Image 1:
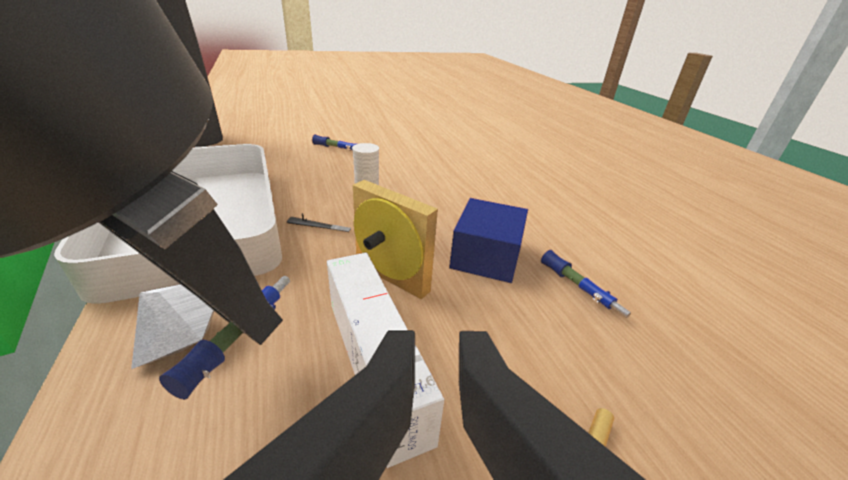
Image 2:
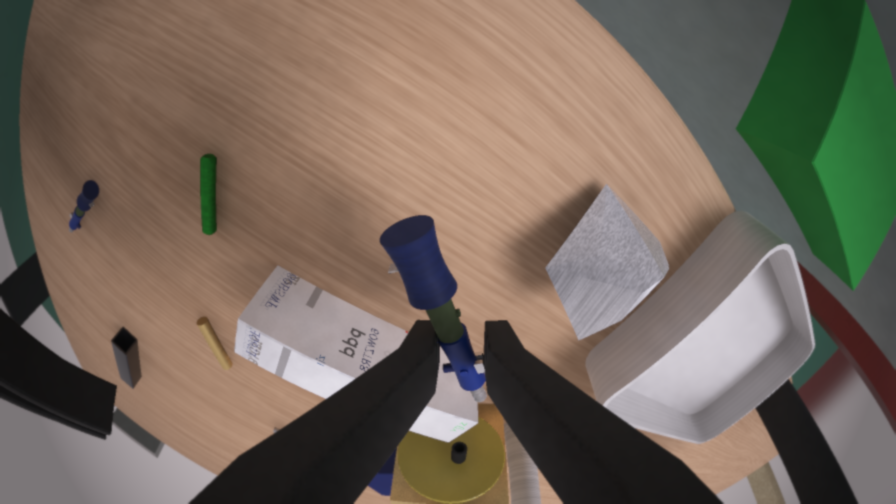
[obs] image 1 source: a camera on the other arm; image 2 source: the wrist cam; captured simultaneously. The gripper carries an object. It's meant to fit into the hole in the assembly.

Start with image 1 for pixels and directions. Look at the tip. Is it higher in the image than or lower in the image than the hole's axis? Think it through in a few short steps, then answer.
Tip at (286, 279), hole at (367, 244)
Gap along the axis ≈ 54.8 mm
Pushed straight in, it lands at (360, 235)
Its miss has a component of 10.9 px up in the image
Scale that way ≈ 1.64 px/mm
Offset = 10.9 / 1.64 = 6.6 mm
Answer: Higher
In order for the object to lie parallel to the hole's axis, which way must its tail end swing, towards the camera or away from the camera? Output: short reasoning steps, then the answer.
If it were straight, the object would be seen about 66° from end-on
It's seen about 52° from end-on
Its tail end leans 66 - 52 = 14° towards the camera, so its tip points away from the camera
Answer: Away
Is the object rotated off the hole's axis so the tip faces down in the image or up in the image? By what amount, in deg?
Up, 11°
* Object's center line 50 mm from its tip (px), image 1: (213, 349)
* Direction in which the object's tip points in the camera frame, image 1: [0.30, -0.50, 0.81]
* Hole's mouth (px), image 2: (459, 448)
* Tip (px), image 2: (480, 396)
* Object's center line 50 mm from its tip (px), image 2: (434, 295)
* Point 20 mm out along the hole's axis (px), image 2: (461, 430)
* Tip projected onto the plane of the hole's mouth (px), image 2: (469, 455)
